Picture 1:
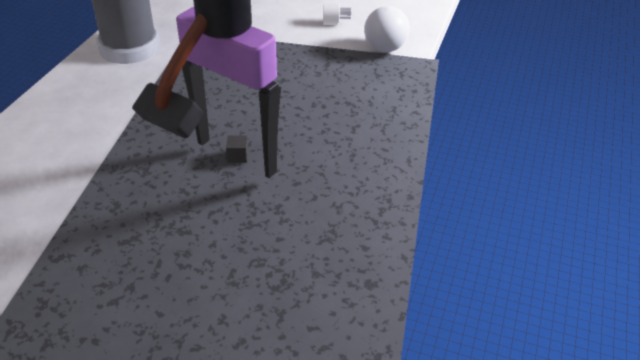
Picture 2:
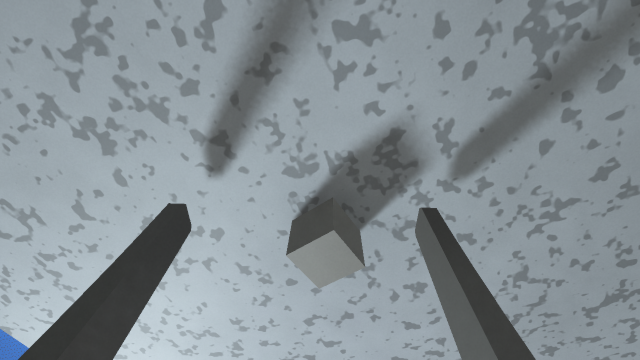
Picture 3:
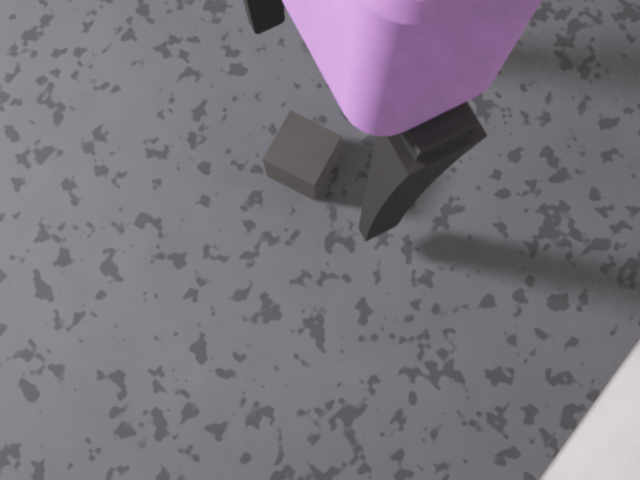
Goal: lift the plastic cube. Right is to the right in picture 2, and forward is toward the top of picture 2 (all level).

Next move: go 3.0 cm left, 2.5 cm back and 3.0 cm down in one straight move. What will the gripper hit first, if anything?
The table
